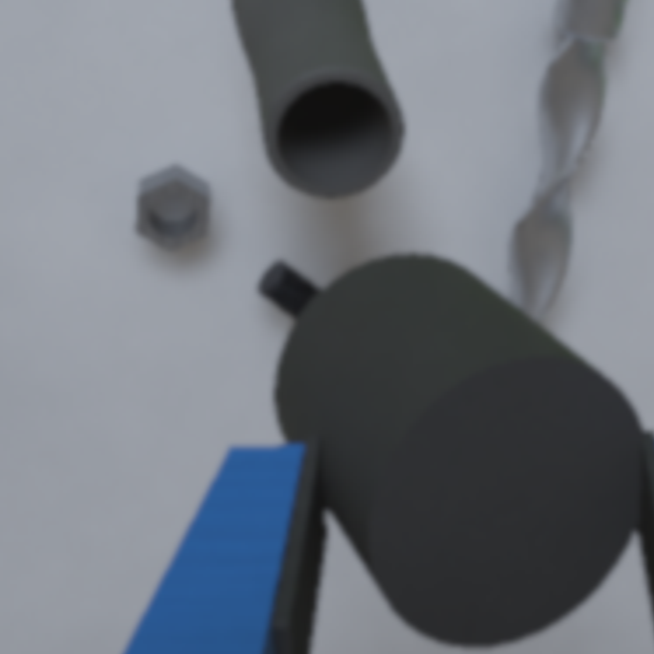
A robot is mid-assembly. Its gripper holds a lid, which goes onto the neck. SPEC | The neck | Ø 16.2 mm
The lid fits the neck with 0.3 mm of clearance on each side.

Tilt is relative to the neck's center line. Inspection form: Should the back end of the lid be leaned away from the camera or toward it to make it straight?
The back end should be leaned 6° away from the camera.
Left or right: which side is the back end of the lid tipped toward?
Right
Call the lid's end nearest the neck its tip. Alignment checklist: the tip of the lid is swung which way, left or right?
left
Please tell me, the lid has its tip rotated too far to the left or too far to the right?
Too far to the left.
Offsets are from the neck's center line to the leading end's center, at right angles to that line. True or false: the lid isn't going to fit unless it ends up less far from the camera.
True
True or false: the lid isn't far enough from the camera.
False
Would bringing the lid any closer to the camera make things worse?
No
